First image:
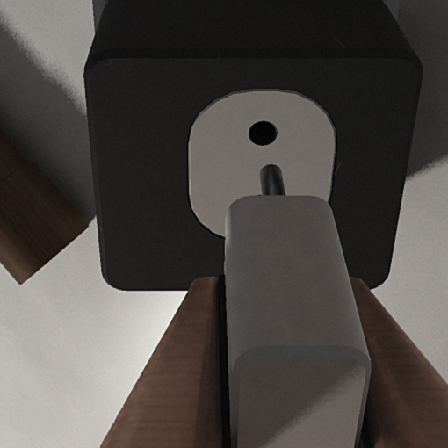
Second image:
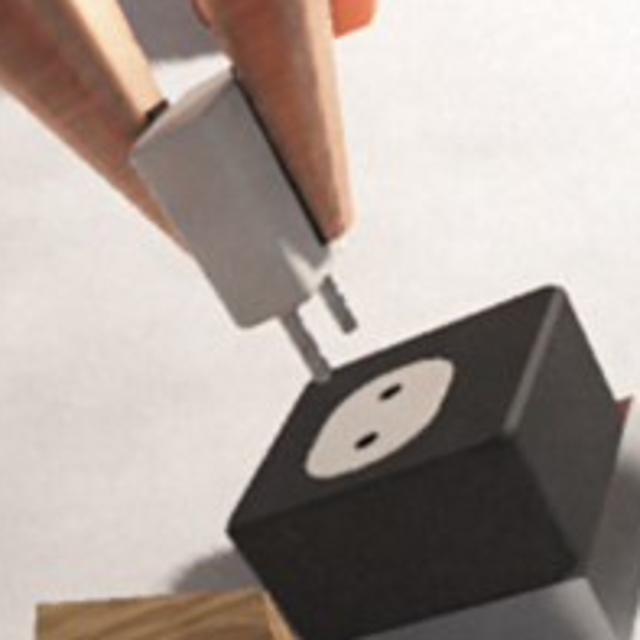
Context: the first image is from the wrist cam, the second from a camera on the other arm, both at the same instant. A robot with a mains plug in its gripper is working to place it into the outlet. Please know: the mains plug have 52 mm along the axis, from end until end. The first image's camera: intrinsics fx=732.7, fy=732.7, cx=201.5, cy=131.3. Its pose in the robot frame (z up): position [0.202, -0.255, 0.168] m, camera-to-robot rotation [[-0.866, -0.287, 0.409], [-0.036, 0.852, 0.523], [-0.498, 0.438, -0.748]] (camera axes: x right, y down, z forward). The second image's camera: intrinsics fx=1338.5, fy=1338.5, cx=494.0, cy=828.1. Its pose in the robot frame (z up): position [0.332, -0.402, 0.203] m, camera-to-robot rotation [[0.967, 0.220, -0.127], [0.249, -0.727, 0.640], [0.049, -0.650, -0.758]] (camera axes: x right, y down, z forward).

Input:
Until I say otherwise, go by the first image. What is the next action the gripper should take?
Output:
It's lined up and straight, so push it straight in.
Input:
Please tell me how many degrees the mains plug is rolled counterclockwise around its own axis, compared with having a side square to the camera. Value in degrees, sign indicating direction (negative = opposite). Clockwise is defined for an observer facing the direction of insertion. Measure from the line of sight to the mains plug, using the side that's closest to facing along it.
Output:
-9
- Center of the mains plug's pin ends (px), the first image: [268, 211]
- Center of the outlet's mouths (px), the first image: [261, 170]
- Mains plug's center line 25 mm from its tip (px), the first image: [279, 299]
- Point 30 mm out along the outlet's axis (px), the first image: [272, 260]
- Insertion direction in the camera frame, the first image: [0.00, -0.50, 0.86]
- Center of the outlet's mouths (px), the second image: [378, 416]
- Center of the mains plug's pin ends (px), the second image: [338, 353]
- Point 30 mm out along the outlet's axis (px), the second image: [302, 287]
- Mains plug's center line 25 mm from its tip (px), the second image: [271, 239]
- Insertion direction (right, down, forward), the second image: [0.44, 0.66, 0.61]
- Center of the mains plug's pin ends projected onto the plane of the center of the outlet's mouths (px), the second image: [376, 417]
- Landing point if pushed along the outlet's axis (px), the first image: [262, 169]
